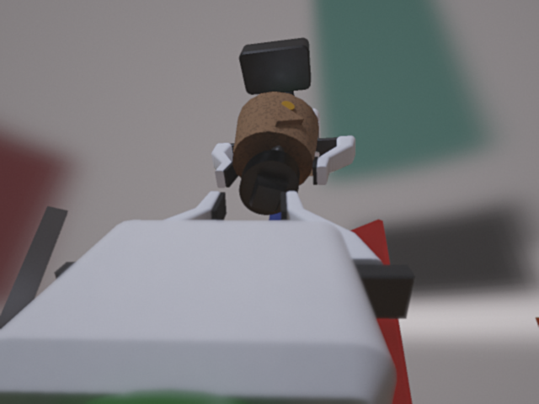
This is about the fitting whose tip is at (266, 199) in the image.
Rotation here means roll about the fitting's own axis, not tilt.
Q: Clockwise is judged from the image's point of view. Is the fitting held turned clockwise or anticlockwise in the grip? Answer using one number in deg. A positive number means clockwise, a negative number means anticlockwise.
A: +23
